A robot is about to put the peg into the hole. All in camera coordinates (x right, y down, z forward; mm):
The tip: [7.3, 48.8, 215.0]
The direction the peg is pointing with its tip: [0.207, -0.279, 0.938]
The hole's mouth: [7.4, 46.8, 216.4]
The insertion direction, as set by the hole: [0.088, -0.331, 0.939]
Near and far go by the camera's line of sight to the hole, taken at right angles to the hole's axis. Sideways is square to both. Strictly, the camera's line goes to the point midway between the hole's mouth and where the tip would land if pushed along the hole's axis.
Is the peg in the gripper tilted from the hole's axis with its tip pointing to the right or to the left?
Right
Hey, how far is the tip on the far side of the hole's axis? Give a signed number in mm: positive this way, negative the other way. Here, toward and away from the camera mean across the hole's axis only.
1.4
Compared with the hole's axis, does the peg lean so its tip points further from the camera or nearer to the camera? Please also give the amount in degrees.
Further, 2.3°
